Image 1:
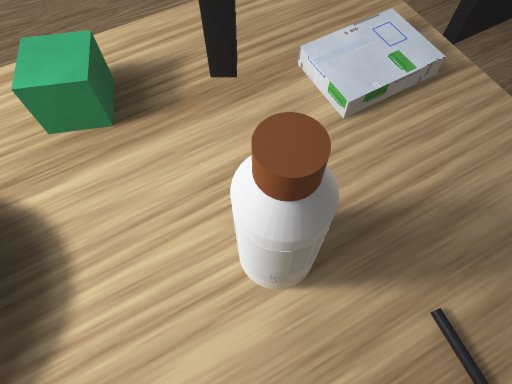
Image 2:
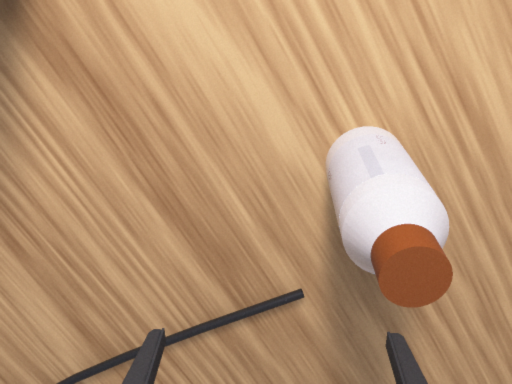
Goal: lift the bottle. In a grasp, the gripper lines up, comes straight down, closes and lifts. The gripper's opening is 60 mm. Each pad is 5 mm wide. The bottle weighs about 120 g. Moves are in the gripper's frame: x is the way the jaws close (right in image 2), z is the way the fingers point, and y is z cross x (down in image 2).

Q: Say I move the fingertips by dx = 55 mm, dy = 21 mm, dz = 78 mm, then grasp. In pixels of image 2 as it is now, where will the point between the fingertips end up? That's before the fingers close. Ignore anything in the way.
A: [405, 253]

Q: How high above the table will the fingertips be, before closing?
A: 97 mm

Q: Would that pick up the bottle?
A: Yes

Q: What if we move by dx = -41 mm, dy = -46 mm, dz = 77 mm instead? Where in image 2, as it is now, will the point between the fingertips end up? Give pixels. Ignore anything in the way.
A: [167, 100]

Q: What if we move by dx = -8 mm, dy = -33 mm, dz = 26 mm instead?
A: [248, 187]

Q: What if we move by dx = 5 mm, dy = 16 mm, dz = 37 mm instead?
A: [288, 302]

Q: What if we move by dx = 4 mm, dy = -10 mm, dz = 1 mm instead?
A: [291, 305]

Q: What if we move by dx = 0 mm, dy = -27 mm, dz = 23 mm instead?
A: [275, 211]

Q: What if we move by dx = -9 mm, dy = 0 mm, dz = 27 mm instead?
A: [246, 280]
